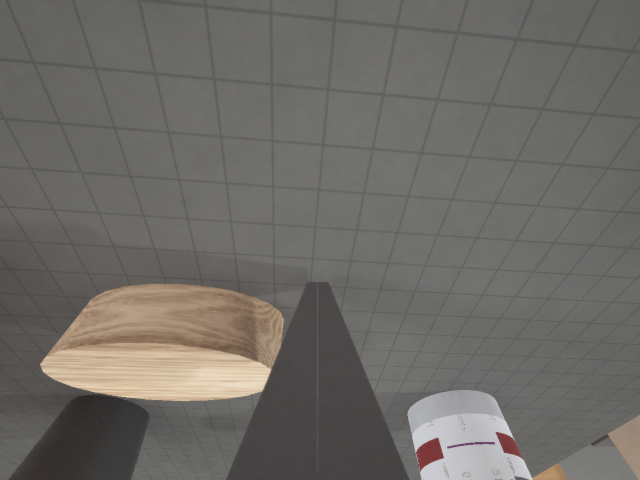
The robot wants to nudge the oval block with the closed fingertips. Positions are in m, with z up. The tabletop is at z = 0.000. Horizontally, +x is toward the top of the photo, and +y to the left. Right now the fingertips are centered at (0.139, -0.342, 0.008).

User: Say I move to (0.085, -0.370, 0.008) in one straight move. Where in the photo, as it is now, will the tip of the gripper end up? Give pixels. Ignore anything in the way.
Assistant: (368, 356)

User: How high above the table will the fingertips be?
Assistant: 0.008 m

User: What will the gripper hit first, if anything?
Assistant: Nothing
